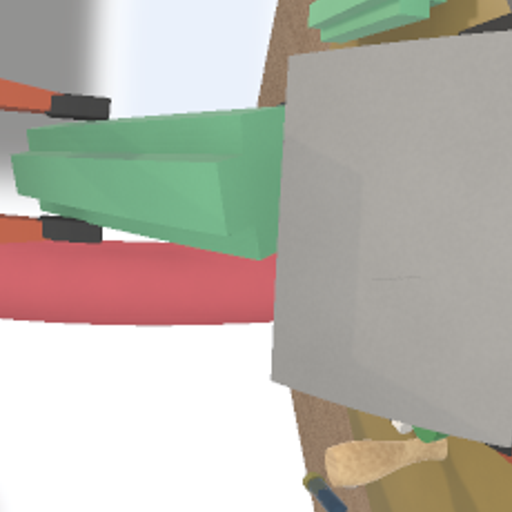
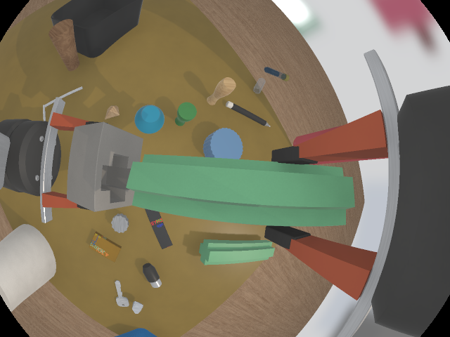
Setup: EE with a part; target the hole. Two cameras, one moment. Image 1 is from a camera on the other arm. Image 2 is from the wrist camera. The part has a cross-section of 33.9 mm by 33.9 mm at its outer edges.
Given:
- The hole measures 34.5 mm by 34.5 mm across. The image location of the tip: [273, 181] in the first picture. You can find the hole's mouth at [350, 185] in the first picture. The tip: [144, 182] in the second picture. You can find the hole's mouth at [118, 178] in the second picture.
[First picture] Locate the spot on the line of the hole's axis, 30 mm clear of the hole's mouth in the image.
[244, 179]
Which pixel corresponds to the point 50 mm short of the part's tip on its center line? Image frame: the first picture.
[149, 174]
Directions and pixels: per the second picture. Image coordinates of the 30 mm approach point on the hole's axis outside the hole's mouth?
[151, 183]
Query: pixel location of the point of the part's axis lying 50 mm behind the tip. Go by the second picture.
[217, 191]
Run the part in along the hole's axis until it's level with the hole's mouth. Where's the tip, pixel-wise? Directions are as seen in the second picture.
[121, 178]
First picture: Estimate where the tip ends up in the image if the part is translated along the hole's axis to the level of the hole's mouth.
[356, 186]
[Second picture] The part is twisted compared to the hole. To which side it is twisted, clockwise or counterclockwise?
Clockwise
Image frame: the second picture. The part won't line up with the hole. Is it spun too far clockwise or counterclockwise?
It's spun 16° too far clockwise.
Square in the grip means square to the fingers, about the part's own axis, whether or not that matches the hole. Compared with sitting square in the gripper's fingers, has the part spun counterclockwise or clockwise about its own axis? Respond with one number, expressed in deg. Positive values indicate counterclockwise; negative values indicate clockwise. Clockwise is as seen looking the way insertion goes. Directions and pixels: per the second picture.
-16
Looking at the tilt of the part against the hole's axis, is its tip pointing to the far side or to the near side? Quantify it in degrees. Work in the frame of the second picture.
0 deg
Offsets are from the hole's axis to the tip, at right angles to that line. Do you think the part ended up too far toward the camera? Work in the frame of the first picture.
No
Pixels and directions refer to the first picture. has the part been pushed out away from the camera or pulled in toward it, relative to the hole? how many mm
pushed out away from the camera, 2.3 mm
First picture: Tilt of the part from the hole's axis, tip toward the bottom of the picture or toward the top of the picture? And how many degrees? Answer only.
0 deg
